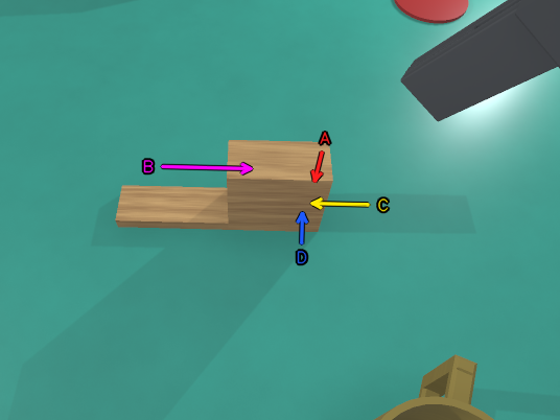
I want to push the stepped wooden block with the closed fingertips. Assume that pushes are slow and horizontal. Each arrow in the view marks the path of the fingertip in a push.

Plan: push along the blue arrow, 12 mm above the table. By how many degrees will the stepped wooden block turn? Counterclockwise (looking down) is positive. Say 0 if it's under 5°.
15

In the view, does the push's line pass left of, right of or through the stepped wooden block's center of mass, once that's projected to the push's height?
Right of it

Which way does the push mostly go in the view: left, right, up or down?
up

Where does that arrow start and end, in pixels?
From (301, 243) to (302, 213)
